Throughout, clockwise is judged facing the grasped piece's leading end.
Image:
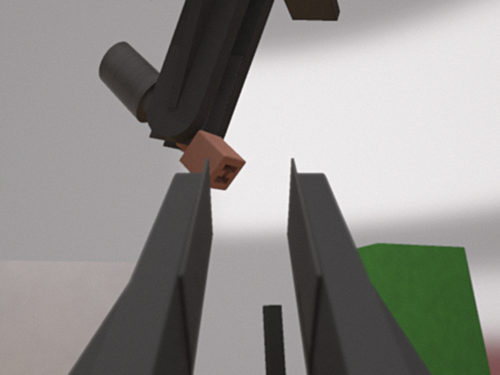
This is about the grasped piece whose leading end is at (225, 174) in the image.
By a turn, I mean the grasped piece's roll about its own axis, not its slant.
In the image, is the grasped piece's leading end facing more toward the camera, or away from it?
toward

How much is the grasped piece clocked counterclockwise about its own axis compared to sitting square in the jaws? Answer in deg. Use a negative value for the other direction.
+13
